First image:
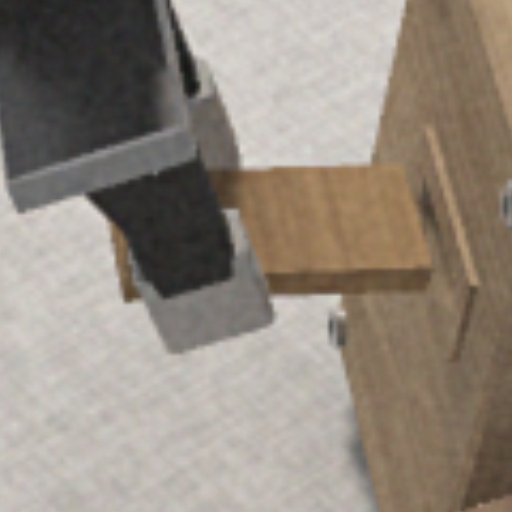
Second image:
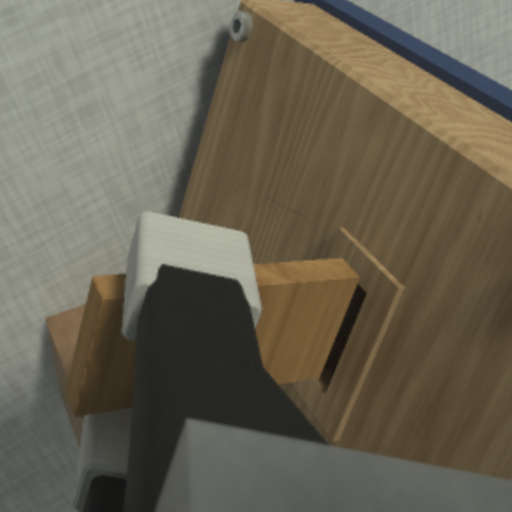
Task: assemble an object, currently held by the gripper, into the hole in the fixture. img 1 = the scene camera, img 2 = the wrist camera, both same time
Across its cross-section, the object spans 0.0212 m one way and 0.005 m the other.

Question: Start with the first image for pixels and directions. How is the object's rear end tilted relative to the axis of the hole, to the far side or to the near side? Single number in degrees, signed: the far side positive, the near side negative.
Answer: 0
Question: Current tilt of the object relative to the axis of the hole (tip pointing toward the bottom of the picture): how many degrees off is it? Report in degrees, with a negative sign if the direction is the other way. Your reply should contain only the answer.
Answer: 0
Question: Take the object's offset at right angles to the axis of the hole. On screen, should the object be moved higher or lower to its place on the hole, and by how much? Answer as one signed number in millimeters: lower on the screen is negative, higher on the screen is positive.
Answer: -3 mm
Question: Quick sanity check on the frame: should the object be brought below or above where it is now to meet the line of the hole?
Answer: Below
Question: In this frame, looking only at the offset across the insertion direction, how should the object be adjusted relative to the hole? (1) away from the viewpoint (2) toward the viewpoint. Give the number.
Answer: 2
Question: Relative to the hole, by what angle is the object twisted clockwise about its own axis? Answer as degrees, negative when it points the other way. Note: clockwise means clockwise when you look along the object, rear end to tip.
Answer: 1
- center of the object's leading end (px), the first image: [415, 226]
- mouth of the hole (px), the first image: [437, 243]
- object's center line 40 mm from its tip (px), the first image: [145, 235]
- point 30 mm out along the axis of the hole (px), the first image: [233, 249]
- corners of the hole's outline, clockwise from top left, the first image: [425, 177], [456, 284], [449, 312], [418, 204]
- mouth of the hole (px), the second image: [335, 334]
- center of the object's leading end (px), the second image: [331, 318]
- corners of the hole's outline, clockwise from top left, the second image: [346, 271], [367, 293], [325, 395], [307, 371]
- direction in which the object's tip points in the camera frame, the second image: [0.90, 0.05, 0.44]
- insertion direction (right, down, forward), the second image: [0.89, 0.05, 0.45]
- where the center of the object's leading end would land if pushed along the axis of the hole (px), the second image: [342, 317]
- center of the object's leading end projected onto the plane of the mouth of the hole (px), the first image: [432, 226]
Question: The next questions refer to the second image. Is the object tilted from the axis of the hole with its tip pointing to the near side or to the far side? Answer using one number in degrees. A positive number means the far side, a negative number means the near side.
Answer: 0
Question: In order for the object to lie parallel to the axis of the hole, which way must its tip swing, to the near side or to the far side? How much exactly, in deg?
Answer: 0°
